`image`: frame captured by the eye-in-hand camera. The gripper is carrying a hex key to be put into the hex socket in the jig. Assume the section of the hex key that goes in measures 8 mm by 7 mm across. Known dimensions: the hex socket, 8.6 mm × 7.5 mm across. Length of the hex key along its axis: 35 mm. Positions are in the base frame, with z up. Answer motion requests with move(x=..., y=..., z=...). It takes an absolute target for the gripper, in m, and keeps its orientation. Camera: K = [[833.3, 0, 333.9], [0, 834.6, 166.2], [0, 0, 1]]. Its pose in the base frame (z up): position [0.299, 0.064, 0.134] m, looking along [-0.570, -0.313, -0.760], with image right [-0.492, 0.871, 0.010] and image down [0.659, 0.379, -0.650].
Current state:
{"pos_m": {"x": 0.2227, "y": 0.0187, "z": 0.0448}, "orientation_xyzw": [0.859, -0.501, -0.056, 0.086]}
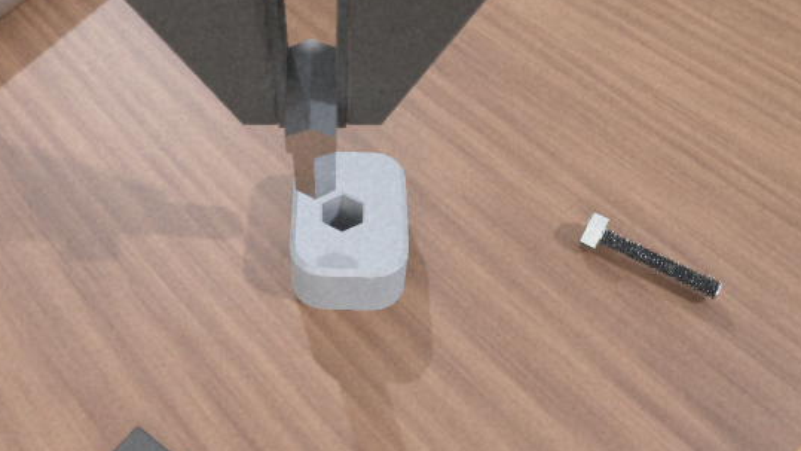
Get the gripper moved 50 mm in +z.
move(x=0.2227, y=0.0187, z=0.0948)

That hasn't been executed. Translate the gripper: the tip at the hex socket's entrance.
move(x=0.2203, y=0.0228, z=0.0359)
